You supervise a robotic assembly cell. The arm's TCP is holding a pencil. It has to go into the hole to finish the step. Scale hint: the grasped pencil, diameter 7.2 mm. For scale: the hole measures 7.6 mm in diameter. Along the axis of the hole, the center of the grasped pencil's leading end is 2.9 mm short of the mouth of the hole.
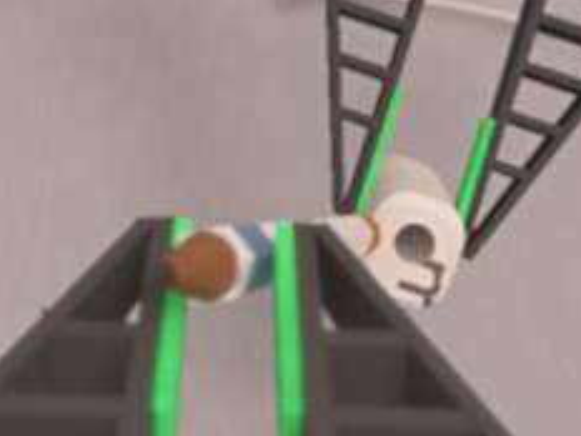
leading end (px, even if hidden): x=361, y=234
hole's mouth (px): x=414, y=243
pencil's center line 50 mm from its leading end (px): x=316, y=243
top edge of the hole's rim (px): x=414, y=223
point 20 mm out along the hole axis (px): x=425, y=275
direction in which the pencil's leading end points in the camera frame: [0.25, 0.17, 0.95]
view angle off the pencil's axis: 7°
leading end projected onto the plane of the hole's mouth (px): x=361, y=230

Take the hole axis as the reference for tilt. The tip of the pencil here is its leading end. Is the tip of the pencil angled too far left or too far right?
Too far right

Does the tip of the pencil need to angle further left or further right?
Further left

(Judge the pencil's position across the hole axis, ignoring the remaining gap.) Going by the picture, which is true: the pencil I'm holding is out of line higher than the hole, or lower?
higher

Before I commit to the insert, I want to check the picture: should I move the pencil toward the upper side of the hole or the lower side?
Move it toward the lower side in the picture.

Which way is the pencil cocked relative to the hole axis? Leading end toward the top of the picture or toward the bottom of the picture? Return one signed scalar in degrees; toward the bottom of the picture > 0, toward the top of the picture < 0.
13

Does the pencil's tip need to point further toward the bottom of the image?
No
